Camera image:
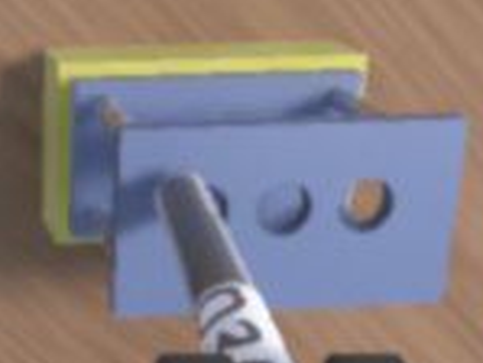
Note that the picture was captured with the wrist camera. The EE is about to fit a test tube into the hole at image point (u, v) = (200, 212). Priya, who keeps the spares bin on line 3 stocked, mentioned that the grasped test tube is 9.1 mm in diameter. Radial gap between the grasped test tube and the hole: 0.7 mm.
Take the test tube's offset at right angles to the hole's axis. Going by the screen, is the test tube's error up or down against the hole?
The error is up on the screen.
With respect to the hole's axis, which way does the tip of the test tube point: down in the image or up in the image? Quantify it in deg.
Up, 2°
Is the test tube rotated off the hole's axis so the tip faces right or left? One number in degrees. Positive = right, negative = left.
8
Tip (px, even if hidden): (179, 193)
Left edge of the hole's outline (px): (171, 213)
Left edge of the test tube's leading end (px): (156, 193)
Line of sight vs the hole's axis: 26°
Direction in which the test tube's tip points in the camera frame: [0.04, -0.38, 0.93]
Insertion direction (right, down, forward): [-0.09, -0.34, 0.94]
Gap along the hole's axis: 0.33 cm
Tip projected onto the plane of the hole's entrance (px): (174, 187)
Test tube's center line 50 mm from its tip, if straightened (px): (287, 311)
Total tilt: 8°
